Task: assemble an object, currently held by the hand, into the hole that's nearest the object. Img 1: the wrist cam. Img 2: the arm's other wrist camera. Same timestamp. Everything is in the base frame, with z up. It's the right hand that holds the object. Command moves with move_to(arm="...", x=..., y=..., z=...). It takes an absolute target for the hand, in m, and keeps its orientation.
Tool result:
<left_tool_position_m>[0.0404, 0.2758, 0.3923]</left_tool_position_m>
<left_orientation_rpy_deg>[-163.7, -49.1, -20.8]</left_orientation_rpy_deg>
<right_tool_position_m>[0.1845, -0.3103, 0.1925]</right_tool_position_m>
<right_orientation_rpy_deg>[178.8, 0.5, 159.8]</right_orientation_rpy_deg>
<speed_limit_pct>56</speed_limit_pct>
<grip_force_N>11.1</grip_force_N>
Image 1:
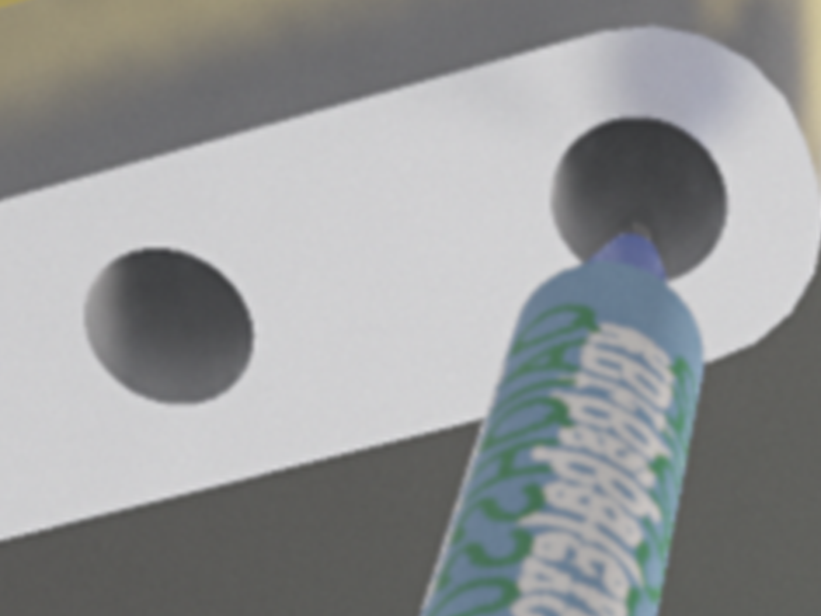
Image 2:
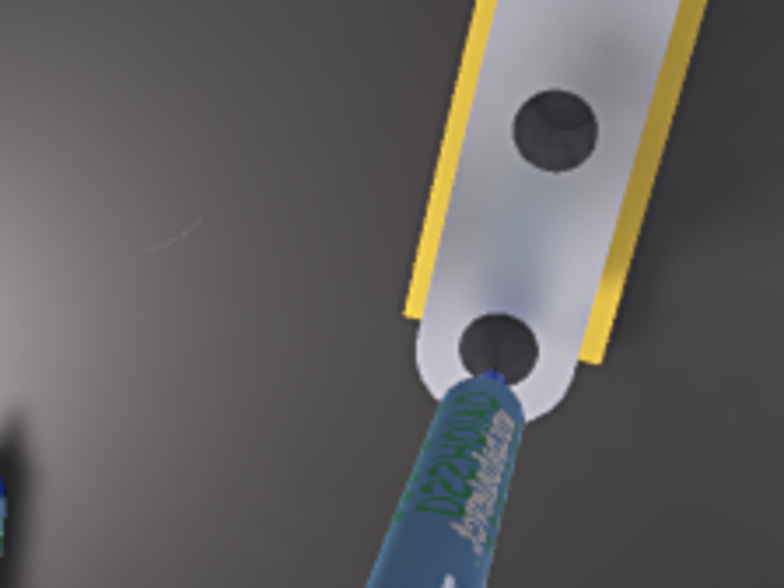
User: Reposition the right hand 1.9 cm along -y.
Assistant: move_to(arm="right", x=0.1845, y=-0.3293, z=0.1925)

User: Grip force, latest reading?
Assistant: 11.1 N
